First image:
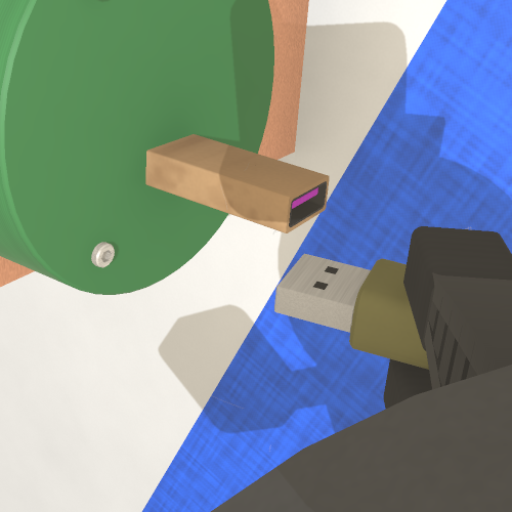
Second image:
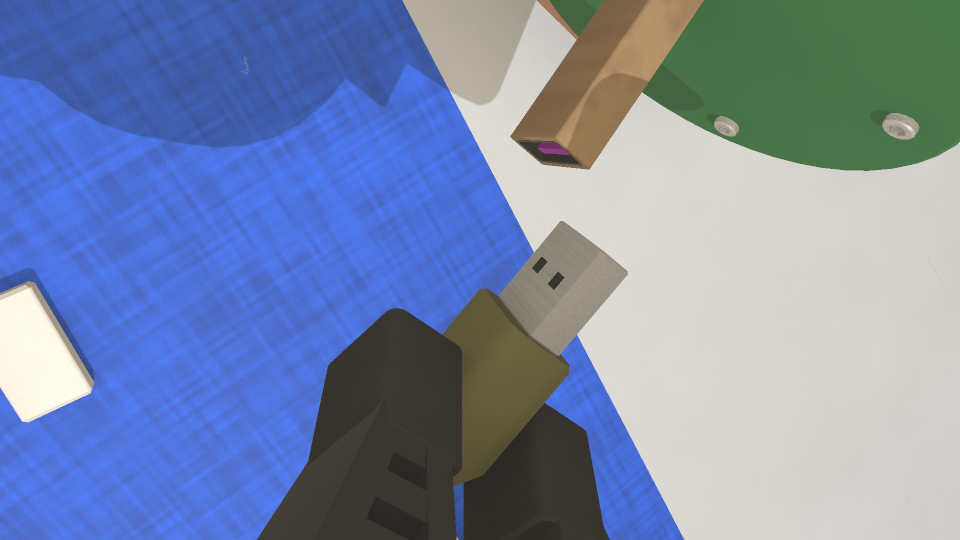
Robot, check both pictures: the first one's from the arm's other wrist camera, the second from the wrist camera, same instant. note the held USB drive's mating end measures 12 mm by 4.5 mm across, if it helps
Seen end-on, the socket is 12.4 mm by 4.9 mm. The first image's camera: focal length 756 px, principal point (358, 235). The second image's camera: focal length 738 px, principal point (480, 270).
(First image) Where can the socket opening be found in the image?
(308, 203)

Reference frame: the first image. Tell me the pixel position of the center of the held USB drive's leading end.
(289, 281)

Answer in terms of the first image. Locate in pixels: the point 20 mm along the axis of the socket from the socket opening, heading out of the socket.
(405, 235)

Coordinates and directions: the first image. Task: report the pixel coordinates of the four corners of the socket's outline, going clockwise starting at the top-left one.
(292, 201), (325, 182), (323, 205), (289, 226)

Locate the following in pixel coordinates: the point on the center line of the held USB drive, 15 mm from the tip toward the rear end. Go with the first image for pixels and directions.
(383, 306)

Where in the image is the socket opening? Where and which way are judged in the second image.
(548, 152)

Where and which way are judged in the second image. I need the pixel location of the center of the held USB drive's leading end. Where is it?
(593, 244)

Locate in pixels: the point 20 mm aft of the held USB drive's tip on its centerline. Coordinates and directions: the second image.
(481, 378)

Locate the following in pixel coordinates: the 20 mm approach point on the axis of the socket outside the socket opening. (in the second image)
(471, 264)

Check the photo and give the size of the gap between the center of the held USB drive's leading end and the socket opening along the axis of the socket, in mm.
12.3 mm

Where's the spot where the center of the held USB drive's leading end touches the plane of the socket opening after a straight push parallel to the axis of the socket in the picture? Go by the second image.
(652, 156)

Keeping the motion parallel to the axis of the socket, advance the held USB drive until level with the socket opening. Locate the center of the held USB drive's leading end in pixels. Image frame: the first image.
(223, 256)

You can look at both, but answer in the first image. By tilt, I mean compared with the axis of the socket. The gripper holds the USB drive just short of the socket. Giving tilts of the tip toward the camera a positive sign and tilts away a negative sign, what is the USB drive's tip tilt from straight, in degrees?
+10°

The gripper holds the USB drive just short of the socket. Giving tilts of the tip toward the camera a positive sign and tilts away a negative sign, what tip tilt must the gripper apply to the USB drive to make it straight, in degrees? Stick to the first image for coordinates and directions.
-10°

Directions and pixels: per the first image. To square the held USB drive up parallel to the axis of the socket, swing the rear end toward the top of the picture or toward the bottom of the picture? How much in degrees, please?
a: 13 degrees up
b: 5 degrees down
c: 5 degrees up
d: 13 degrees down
b

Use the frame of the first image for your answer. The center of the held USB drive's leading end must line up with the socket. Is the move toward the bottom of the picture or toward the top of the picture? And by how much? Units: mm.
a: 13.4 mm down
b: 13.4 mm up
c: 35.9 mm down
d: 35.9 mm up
b

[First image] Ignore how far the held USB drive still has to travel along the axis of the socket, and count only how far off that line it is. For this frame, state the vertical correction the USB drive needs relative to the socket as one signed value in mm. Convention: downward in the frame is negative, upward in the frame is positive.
+13.4 mm

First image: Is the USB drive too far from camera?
No

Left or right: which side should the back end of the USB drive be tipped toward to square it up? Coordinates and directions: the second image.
Right

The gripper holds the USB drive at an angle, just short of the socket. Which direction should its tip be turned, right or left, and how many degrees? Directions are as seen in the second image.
Left, 5 degrees

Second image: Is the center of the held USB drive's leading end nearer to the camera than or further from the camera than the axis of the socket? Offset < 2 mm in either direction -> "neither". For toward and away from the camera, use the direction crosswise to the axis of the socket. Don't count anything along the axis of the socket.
nearer

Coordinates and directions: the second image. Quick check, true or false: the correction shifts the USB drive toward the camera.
False

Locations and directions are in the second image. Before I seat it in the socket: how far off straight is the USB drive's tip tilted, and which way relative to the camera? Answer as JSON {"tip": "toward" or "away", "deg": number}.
{"tip": "toward", "deg": 10}

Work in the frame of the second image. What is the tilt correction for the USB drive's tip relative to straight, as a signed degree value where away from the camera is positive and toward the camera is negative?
+10°
